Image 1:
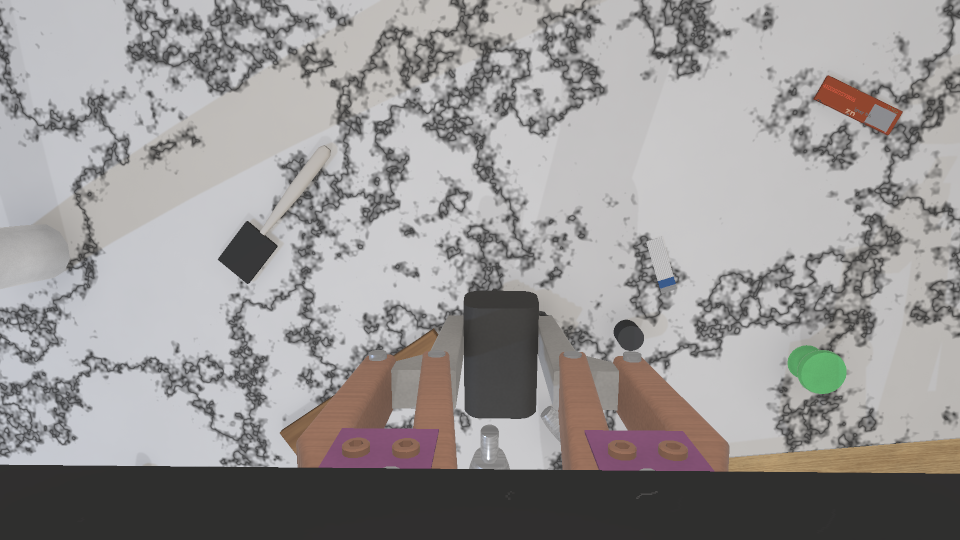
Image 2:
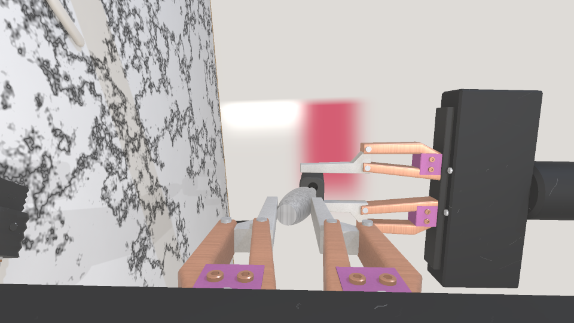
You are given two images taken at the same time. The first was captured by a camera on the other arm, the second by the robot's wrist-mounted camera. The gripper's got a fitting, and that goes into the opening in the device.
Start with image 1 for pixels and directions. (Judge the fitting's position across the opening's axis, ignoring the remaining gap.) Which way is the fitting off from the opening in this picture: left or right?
right
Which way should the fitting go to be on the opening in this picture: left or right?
left
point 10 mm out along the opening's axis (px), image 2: [312, 190]
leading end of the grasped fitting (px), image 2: [312, 191]
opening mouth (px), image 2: [312, 187]
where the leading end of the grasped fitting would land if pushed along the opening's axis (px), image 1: [489, 406]
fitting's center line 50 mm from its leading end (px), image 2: [290, 210]
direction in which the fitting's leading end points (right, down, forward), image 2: [0.31, -0.12, 0.94]
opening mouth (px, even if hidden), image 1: [486, 407]
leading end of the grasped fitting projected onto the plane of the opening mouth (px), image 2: [312, 188]
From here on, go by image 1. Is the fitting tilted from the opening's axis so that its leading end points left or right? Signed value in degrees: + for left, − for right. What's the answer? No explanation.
0
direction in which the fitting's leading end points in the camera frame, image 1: [0.00, -0.88, -0.47]
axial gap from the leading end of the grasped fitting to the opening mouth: 10 mm
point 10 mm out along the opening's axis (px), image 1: [486, 432]
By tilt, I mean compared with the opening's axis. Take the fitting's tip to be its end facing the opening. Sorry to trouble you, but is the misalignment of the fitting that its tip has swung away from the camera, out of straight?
No
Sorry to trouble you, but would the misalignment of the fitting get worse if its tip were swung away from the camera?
No
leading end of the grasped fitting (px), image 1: [489, 430]
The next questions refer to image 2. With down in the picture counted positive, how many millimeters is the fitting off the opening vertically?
1 mm
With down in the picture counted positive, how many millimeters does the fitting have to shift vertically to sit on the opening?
-1 mm
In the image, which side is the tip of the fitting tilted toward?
Right
